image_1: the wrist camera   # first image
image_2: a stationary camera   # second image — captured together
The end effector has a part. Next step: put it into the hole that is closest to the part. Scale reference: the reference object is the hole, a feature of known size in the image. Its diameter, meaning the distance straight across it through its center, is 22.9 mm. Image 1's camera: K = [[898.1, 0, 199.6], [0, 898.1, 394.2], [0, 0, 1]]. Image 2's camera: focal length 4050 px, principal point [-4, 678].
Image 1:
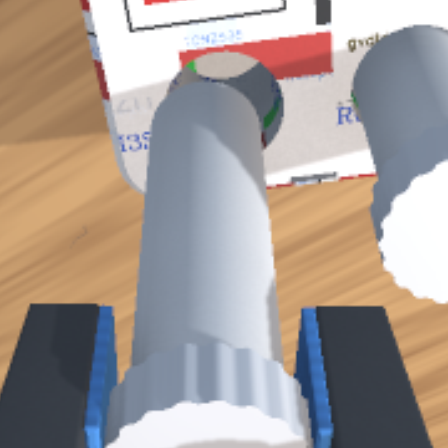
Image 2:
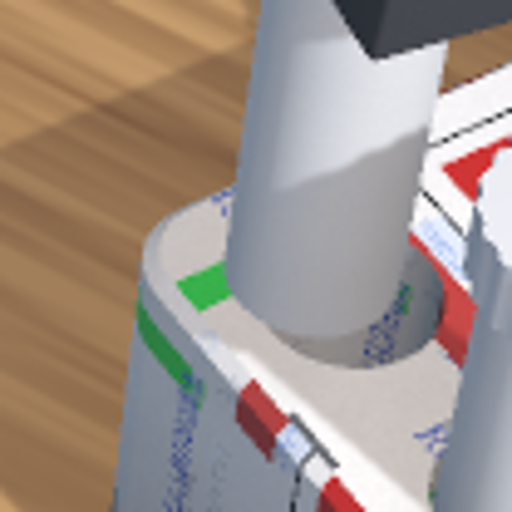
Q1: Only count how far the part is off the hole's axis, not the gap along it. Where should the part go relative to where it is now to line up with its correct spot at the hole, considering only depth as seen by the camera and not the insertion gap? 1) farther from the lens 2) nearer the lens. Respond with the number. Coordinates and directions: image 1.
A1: 2
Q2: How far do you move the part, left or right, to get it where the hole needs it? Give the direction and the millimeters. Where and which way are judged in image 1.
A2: 3.6 mm right
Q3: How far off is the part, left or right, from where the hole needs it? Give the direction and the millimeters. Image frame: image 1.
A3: 3.6 mm left
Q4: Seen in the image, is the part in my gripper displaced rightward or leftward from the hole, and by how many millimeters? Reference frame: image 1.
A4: Leftward, 3.6 mm
